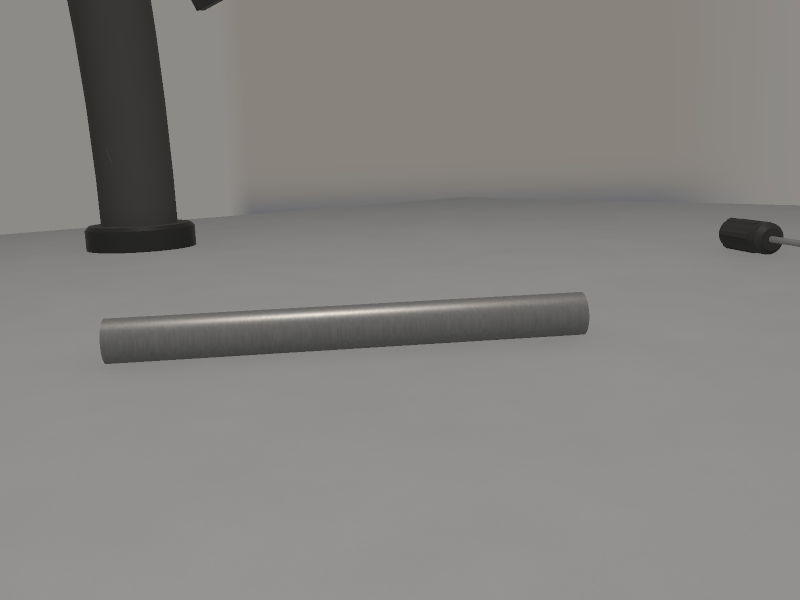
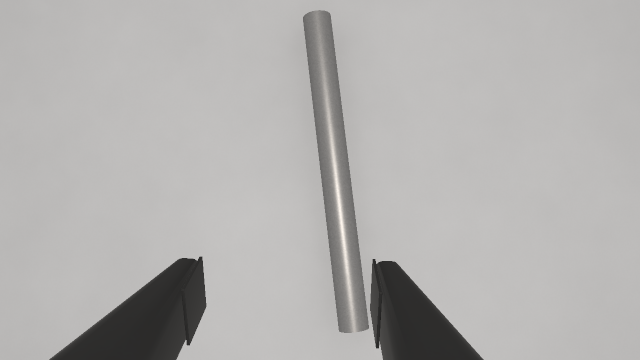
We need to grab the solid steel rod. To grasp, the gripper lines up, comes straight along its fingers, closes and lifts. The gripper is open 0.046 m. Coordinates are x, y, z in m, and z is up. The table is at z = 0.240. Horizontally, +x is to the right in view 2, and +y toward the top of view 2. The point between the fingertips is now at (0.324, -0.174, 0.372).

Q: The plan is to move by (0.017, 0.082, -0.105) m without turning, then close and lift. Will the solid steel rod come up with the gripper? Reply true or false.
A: false

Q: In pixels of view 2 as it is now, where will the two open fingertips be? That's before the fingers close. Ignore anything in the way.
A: (293, 101) and (381, 102)

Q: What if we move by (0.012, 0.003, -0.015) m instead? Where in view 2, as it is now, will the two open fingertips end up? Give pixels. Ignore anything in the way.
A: (255, 267) and (403, 269)

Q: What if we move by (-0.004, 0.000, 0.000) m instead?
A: (189, 280) and (355, 283)

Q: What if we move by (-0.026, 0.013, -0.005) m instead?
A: (121, 233) and (279, 236)
